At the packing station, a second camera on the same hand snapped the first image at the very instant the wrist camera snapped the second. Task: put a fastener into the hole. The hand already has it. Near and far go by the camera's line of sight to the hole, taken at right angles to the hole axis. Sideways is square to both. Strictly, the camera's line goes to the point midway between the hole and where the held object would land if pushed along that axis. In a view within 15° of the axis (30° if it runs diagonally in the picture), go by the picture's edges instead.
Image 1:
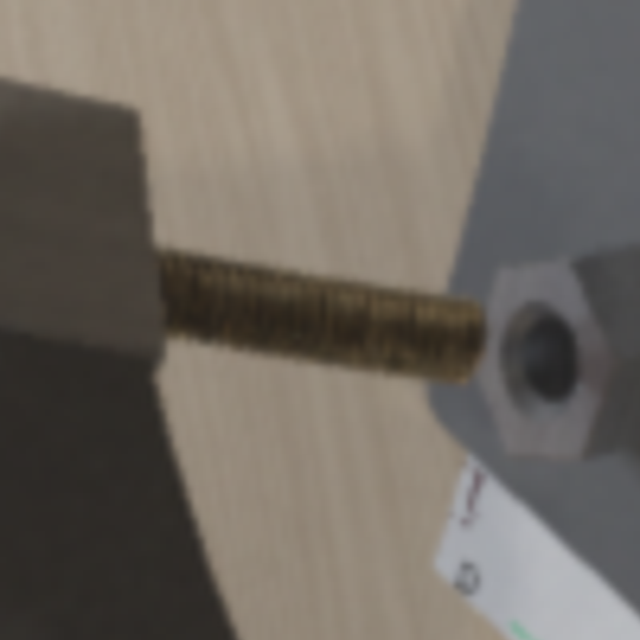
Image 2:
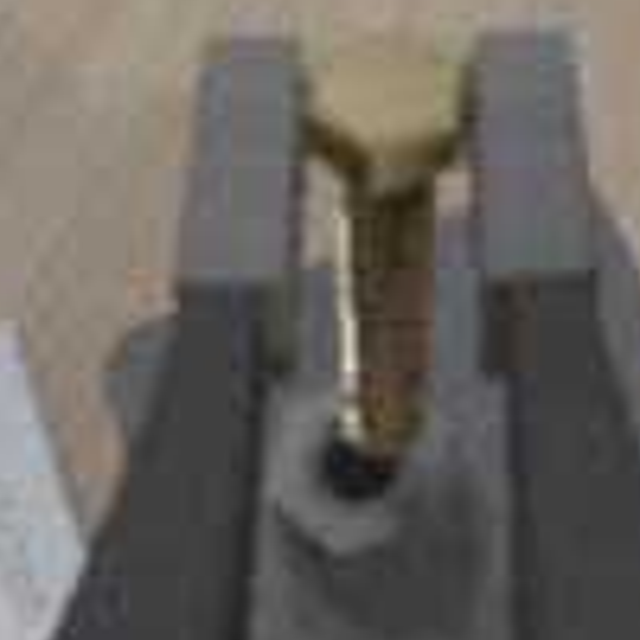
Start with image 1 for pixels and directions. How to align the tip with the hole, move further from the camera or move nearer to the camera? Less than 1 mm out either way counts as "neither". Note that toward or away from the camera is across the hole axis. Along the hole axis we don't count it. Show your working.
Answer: Image 1: tip at (466,342), hole at (538,362)
Image 2: tip at (386,423), hole at (359,462)
Let g be the gap along the axis, d the offset away from image 1's camera, and s the offset downward in image 1
s ≈ -3.1 mm
In image 1 it looks 6.1 mm out along the axis: 0.76 g + 0.65 d + 0.01 s = 6.1
In image 2 it looks 3.7 mm across the axis (right is positive): -0.61 d - 0.79 s = 3.7
Solving: g = 9.8 mm, d = -2.1 mm
=> Further

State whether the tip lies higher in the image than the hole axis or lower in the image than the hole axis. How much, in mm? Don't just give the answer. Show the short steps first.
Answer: Tip at (466,342), hole at (538,362)
Gap along the axis ≈ 9.7 mm
Pushed straight in, it lands at (548,326)
Its miss has a component of 33.2 px toward the top of the picture
Scale that way ≈ 10.65 px/mm
Offset = 33.2 / 10.65 = 3.1 mm
=> 3.1 mm higher

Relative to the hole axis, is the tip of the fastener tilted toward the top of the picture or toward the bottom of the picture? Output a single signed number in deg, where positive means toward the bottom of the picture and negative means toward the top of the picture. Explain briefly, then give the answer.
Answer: Tip at (466,342)
20 mm back along its center line: (266,310)
If it were straight, that would be at (276,376)
The difference has a component of 67.0 px toward the top of the picture
At about 11.77 px/mm, that's 67.0 / 11.77 = 5.7 mm
Its rear end leans asin(5.7 / 20) = 17° that way, so its tip points toward the bottom of the picture
=> +17

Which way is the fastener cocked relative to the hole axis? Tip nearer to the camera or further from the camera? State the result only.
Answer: Nearer

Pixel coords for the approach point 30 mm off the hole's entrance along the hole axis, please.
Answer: (265,415)

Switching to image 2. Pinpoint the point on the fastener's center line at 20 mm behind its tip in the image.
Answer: (387,306)

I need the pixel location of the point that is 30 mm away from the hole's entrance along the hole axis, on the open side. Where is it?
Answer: (330,379)

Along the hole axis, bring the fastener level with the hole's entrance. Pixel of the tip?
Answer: (392,448)
